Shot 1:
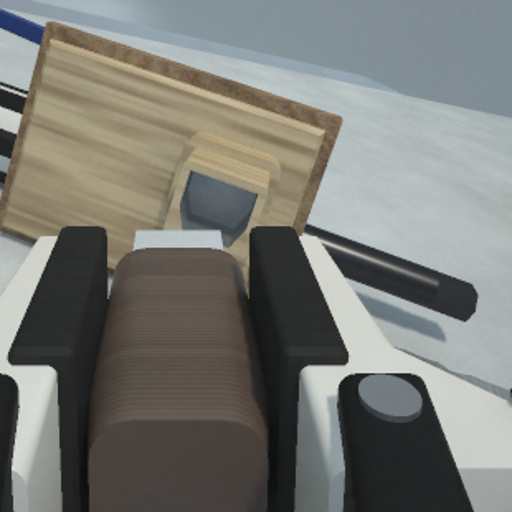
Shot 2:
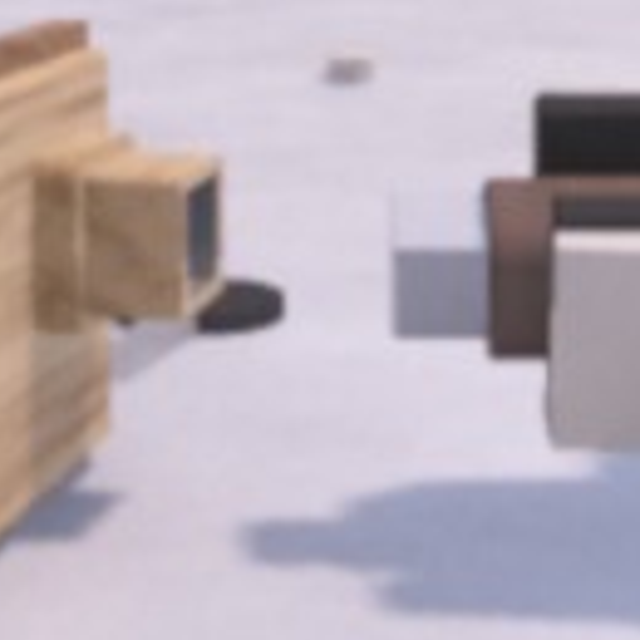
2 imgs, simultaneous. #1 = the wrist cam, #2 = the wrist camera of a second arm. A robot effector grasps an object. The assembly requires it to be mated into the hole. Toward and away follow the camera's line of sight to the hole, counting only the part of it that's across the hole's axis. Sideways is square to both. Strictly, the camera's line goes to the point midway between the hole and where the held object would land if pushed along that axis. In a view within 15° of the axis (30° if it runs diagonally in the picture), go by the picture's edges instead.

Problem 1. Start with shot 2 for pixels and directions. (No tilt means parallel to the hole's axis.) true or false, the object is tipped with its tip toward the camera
true
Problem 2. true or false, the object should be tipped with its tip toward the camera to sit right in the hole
false
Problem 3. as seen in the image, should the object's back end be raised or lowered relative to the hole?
it should be lowered.
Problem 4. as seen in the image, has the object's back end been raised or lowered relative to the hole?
it's been raised.
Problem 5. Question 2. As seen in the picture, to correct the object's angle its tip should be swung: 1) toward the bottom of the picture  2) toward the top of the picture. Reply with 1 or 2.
2
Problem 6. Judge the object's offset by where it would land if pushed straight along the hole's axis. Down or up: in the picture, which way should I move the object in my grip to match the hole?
up
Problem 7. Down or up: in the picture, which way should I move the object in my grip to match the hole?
up
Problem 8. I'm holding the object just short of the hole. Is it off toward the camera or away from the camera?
It's off toward the camera.
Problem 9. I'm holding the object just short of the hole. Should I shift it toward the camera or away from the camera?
I should shift it away from the camera.
